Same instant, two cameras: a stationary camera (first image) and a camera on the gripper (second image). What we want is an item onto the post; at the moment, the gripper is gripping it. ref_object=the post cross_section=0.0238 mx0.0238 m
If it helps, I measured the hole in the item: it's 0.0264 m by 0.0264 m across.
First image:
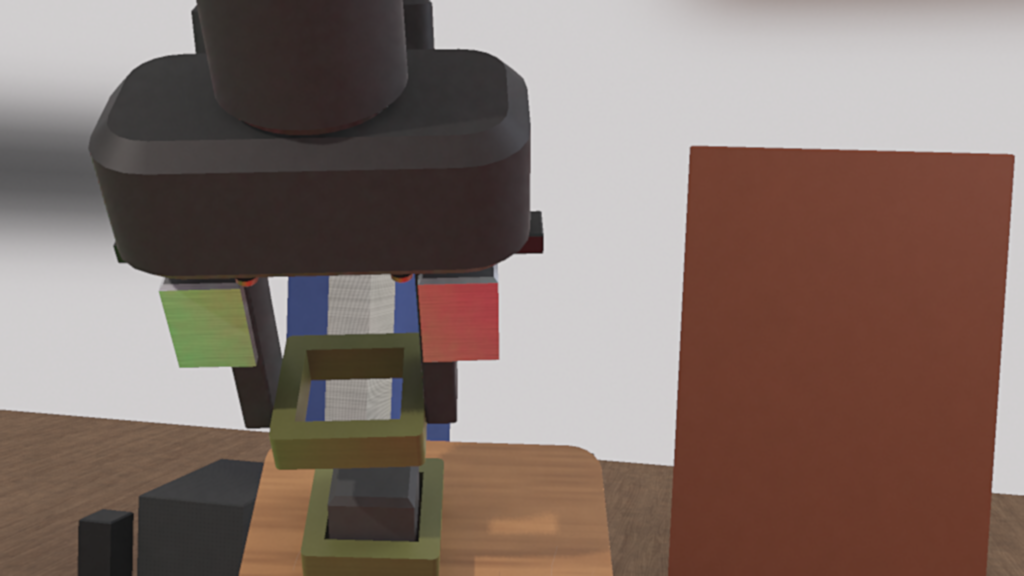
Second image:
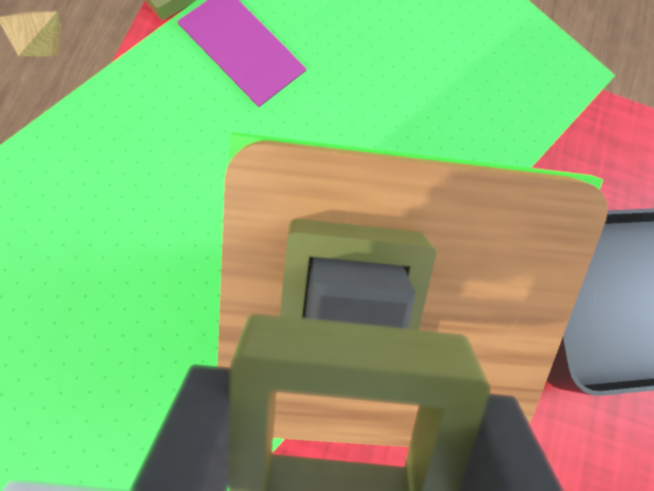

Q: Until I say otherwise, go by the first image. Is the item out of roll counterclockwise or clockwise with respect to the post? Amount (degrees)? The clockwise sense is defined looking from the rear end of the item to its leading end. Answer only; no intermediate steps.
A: Counterclockwise, 1 degree

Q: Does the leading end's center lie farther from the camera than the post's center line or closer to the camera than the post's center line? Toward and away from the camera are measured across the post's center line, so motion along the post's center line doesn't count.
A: Closer

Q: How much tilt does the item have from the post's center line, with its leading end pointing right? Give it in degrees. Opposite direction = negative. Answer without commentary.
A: 4

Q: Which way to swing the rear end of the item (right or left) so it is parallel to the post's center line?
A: Right

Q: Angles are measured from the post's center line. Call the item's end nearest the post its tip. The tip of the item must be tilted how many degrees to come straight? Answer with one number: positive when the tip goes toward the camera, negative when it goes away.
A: +2°
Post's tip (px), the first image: [374, 469]
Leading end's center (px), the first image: [355, 414]
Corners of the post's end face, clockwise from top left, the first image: [343, 443], [412, 445], [408, 497], [335, 495]
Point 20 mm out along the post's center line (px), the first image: [373, 418]
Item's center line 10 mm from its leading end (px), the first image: [352, 387]
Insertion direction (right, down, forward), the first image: [-0.06, 0.79, 0.61]
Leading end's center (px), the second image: [346, 409]
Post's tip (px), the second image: [358, 336]
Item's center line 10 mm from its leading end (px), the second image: [346, 454]
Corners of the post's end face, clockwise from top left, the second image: [321, 295], [407, 303], [392, 374], [311, 368]
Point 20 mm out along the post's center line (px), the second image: [369, 395]
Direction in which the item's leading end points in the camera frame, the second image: [0.03, -0.39, 0.92]
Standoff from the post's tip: 22.8 mm
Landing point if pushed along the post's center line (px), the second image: [338, 340]
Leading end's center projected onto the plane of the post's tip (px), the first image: [357, 473]

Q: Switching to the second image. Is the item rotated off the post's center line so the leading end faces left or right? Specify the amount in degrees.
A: Right, 4 degrees

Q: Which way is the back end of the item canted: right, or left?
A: It's canted left.
